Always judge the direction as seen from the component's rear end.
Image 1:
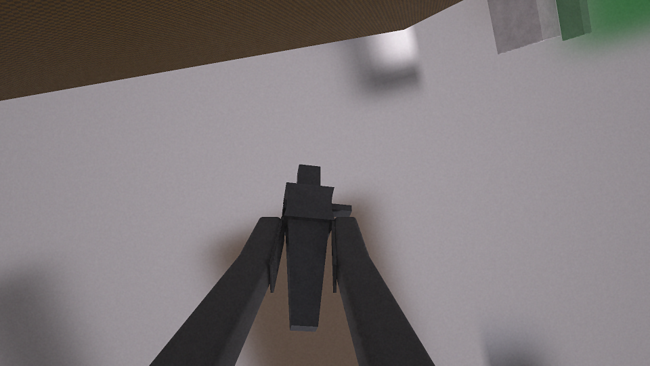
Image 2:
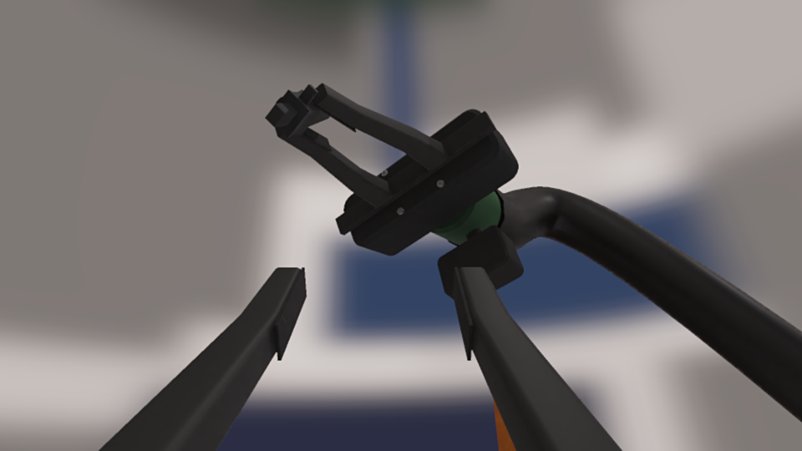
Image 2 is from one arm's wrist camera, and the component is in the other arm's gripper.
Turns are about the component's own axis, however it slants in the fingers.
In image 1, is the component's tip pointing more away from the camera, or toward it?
Away

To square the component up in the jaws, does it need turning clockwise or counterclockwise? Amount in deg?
10 degrees counterclockwise
